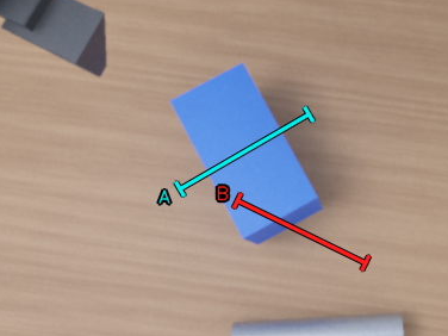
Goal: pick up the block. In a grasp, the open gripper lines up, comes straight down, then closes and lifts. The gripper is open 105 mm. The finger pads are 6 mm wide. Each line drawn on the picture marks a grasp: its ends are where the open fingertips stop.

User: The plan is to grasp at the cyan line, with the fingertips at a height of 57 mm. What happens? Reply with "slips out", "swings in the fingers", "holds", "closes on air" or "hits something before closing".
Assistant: holds
